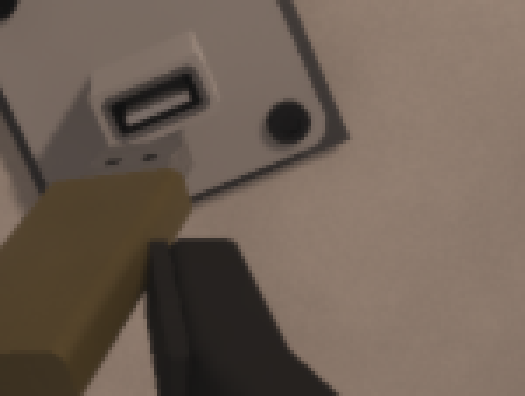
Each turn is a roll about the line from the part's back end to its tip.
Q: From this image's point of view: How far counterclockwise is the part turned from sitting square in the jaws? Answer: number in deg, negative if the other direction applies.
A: 18.3

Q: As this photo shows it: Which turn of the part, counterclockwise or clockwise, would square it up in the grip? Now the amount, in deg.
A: clockwise, 18.3 degrees

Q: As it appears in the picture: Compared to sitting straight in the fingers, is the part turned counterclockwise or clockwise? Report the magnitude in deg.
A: counterclockwise, 18.3 degrees

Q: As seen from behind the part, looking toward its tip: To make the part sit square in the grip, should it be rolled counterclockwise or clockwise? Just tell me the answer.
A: clockwise
